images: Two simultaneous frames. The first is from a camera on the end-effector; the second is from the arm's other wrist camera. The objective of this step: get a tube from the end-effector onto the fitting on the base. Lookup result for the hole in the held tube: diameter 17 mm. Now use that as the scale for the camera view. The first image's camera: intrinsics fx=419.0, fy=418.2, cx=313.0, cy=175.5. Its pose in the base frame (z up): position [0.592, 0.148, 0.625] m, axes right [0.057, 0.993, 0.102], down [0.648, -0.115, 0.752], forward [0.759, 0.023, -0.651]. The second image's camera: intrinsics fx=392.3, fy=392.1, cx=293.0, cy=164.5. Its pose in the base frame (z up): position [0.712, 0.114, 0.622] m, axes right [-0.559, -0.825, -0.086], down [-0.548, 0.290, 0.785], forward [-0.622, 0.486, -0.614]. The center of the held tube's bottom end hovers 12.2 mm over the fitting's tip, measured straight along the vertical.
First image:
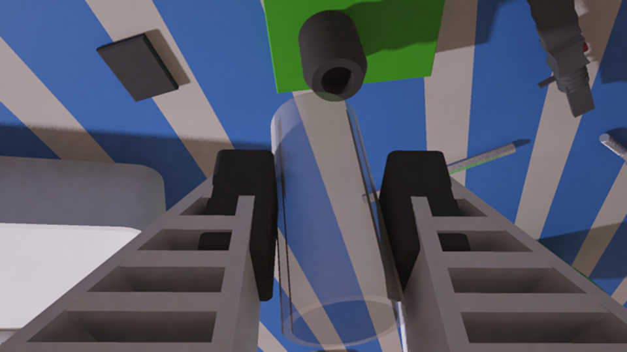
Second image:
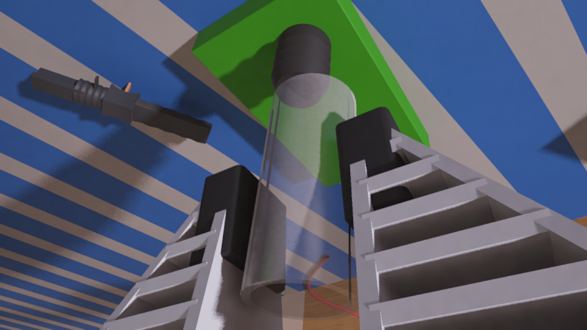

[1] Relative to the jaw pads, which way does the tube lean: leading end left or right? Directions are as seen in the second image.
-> Right
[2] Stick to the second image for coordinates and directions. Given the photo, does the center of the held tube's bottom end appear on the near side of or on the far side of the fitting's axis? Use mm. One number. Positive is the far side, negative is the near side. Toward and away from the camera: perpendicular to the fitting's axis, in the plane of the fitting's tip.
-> -6.7
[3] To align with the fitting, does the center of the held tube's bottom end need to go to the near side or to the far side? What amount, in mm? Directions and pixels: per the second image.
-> 6.7 mm to the far side
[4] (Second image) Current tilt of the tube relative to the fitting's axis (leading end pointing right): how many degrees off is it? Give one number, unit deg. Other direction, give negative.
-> 0
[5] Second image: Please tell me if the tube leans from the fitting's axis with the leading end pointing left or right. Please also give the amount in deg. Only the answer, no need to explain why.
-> 0°
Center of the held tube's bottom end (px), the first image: (314, 126)
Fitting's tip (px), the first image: (337, 81)
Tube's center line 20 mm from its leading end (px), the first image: (324, 192)
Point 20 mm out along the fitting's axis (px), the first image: (350, 137)
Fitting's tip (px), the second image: (299, 91)
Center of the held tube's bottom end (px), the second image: (313, 105)
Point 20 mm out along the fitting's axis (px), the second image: (292, 146)
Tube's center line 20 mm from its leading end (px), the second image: (309, 172)
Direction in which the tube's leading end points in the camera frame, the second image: [0.08, -0.79, 0.61]
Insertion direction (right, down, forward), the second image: [0.09, -0.78, 0.61]
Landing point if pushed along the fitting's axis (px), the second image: (316, 73)
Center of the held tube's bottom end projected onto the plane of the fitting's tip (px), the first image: (309, 93)
